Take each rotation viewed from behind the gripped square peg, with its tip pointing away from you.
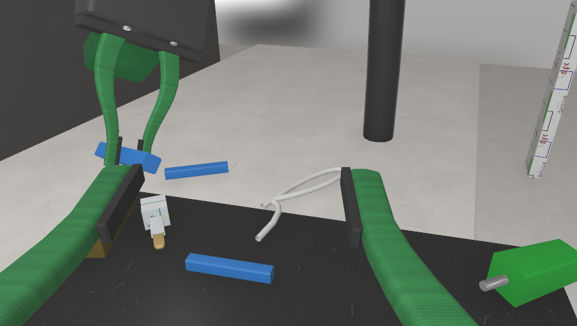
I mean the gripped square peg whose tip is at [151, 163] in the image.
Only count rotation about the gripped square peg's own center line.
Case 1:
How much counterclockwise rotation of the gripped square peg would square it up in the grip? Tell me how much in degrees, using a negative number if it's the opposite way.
-17
